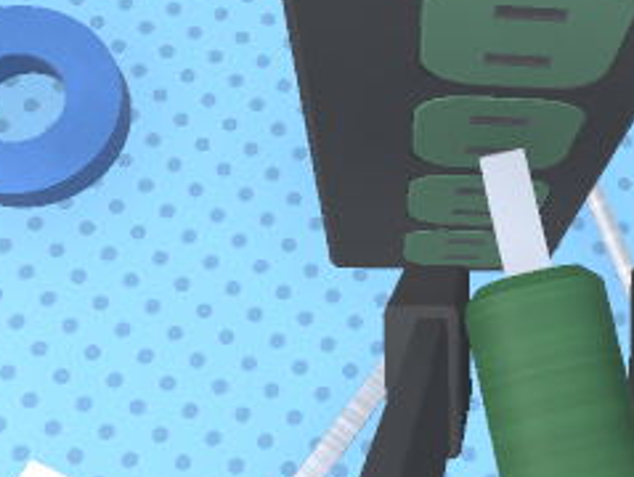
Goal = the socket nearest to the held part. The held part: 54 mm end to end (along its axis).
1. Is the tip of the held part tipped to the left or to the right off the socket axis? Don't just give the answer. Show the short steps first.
Tip at (502, 165)
30 mm back along its center line: (549, 368)
If it were straight, that would be at (501, 372)
The difference has a component of 48.2 px to the right
At about 7.24 px/mm, that's 48.2 / 7.24 = 6.7 mm
Its back end leans asin(6.7 / 30) = 13° that way, so its tip points to the left
=> Left
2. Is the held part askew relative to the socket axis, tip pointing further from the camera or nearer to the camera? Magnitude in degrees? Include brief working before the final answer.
If it were straight, the held part would be seen about 71° from end-on
It's seen about 73° from end-on
Its back end leans 73 - 71 = 2° further from the camera, so its tip points nearer to the camera
=> Nearer, 2°
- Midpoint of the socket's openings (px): (495, 136)
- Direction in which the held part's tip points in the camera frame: [-0.23, -0.95, 0.22]
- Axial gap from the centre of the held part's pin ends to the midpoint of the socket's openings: 4.0 mm
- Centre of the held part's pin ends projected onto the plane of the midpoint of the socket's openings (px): (502, 139)
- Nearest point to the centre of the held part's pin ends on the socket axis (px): (495, 163)
